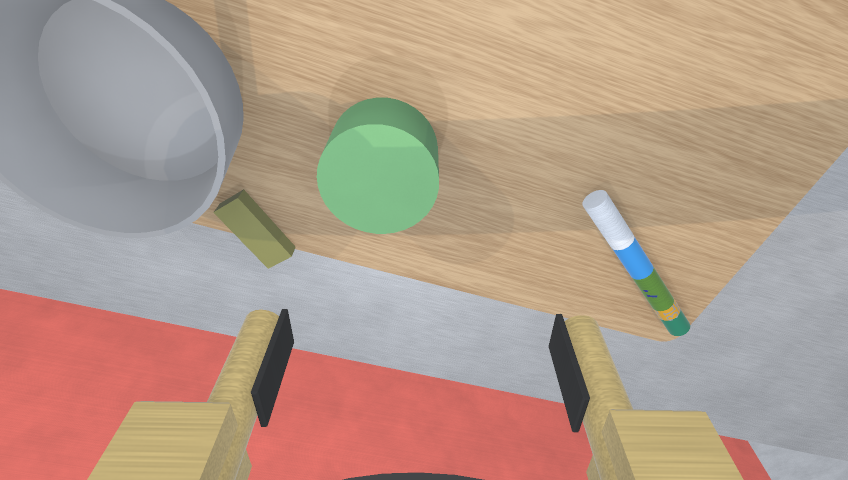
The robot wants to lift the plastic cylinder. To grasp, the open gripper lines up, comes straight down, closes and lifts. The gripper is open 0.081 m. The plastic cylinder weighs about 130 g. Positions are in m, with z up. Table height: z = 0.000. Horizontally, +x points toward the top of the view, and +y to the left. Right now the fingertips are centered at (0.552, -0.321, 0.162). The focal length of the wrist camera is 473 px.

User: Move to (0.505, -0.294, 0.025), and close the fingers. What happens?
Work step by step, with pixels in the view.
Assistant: Open fingertips: (314, 221) and (447, 224)
Their height above the table: 0.025 m
Way in: clear.
The fingers overlap it by 0.017 m from their tips.
They meet a corner or a slope.
That's too steep for friction to hold.
Answer: It slips out as the fingers close.

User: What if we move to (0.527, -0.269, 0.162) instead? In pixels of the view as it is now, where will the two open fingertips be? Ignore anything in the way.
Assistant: (153, 378) and (389, 382)

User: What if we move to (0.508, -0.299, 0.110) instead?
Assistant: (286, 315) and (463, 318)

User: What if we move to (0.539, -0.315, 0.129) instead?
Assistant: (303, 287) and (513, 291)

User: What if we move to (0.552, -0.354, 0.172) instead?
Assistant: (397, 350) and (673, 355)
